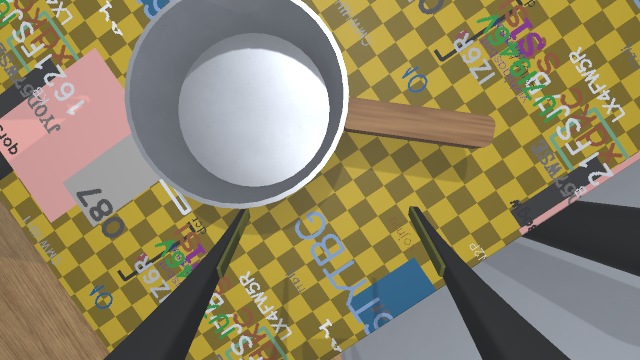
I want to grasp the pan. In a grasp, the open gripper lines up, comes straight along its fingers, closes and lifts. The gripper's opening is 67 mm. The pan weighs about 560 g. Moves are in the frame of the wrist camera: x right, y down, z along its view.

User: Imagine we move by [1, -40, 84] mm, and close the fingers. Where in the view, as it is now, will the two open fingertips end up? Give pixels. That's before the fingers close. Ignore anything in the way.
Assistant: [282, 144] and [371, 142]

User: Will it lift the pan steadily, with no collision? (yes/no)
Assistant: no
